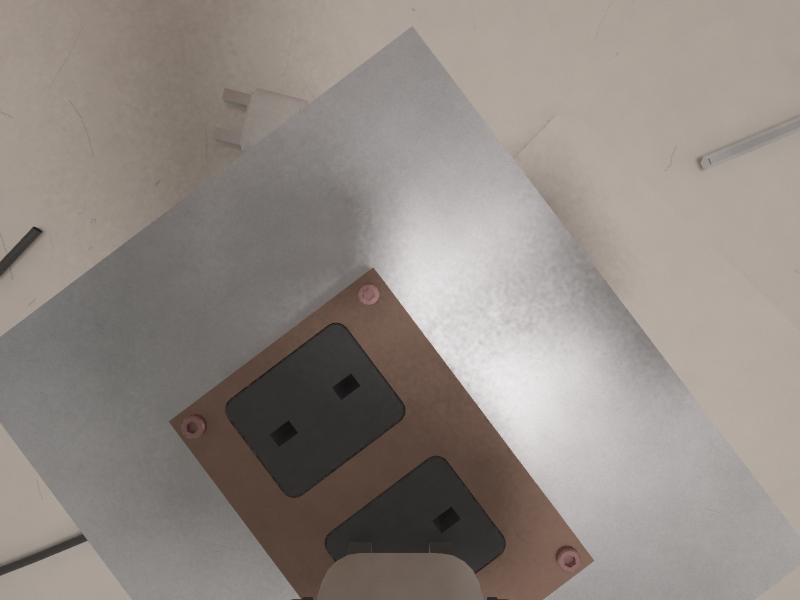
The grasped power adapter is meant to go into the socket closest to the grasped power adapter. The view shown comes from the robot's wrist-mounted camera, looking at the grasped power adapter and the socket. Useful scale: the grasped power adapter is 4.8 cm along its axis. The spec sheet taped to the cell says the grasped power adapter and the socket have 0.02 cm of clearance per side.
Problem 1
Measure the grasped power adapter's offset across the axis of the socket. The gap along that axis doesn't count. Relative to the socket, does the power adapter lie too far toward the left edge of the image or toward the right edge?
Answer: It lies too far toward the left edge.

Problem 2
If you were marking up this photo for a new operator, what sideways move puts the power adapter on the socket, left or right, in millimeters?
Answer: Right, 4.1 mm

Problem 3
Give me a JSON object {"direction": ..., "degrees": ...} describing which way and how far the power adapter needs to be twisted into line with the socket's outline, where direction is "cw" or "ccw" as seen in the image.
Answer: {"direction": "ccw", "degrees": 37.0}

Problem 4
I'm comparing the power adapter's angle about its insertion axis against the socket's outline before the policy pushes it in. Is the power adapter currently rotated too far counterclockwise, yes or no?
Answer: No.

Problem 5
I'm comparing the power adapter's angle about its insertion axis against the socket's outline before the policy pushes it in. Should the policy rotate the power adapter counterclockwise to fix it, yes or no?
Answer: Yes.

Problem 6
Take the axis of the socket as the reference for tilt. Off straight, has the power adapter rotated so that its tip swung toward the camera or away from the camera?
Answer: Away from the camera

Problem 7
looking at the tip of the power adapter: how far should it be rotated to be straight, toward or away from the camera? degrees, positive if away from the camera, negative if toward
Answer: -1.9°

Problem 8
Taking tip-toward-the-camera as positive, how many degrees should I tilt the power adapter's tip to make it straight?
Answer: 1.9 degrees
